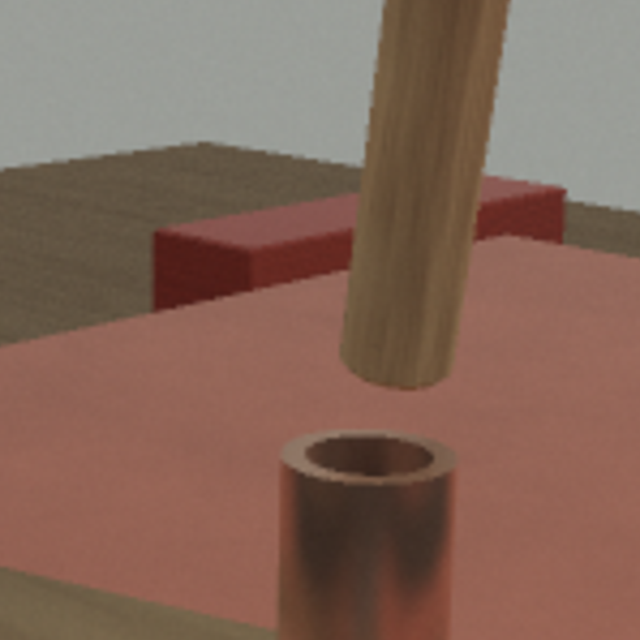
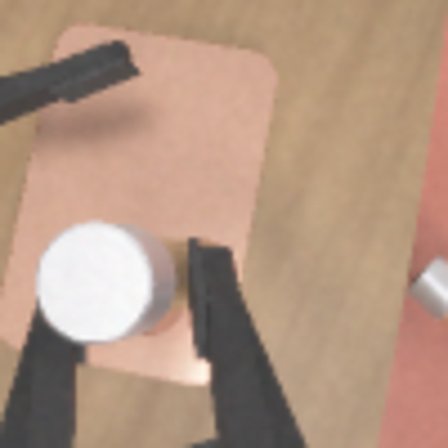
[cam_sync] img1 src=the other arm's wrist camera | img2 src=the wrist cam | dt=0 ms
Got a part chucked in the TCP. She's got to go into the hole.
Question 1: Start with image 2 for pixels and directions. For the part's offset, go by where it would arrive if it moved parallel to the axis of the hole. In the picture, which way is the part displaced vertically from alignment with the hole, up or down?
Up
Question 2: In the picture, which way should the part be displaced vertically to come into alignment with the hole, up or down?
Down
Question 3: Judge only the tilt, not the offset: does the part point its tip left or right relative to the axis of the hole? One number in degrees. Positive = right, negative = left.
8
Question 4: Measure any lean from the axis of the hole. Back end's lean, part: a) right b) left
b
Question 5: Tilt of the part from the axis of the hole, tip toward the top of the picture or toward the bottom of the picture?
up
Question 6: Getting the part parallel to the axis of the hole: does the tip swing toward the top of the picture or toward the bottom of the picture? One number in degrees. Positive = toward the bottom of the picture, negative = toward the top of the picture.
7
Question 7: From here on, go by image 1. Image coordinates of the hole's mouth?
[369, 455]
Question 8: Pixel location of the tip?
[394, 368]
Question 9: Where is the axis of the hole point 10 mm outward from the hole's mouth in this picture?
[373, 336]
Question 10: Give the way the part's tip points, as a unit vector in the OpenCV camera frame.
[-0.10, 0.91, 0.40]
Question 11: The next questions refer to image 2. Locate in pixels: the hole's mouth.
[125, 280]
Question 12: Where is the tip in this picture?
[207, 271]
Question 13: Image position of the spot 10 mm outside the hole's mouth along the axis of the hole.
[118, 274]
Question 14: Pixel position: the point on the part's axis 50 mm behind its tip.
[129, 280]
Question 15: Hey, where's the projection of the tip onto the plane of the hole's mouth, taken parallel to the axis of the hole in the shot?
[208, 273]
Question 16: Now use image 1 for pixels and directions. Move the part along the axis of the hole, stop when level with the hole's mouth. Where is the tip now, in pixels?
[393, 407]
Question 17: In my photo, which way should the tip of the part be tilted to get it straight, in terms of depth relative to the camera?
Toward the camera
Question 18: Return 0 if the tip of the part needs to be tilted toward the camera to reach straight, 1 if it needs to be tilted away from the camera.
0
